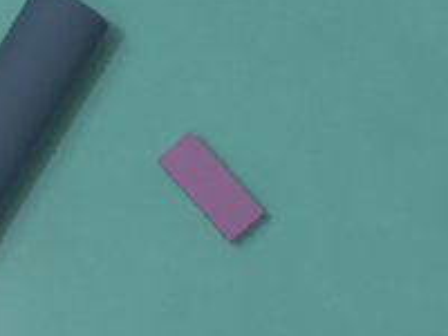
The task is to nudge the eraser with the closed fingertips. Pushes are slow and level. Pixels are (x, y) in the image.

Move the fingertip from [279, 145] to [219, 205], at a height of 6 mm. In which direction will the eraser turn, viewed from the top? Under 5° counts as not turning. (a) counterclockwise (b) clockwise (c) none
b
